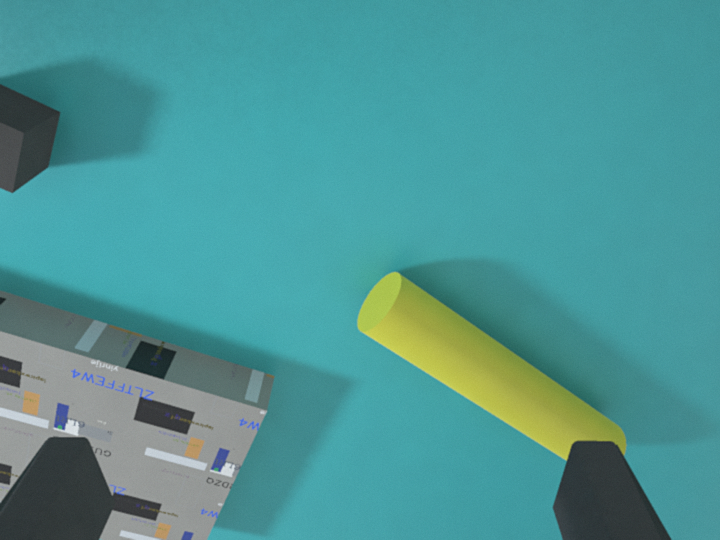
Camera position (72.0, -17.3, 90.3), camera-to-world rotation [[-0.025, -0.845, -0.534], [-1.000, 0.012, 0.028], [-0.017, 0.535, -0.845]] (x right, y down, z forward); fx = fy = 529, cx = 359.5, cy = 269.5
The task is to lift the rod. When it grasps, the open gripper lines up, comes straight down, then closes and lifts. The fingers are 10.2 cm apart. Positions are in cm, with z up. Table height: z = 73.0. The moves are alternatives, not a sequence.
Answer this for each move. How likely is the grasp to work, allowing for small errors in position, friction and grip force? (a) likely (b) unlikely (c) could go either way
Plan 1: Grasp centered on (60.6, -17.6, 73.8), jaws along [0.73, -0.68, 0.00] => a
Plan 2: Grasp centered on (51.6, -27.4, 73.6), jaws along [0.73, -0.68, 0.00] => a
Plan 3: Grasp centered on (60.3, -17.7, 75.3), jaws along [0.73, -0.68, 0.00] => b
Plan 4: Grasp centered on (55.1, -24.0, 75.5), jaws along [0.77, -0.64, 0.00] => b
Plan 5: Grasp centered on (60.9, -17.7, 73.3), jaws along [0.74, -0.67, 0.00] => a
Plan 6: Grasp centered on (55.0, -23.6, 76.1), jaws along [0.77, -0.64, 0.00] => b
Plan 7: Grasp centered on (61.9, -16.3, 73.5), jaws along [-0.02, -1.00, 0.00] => b
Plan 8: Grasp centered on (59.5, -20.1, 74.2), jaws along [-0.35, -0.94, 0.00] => b
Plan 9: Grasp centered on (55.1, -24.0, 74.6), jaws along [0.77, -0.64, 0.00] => c
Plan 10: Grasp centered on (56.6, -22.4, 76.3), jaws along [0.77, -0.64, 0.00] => b
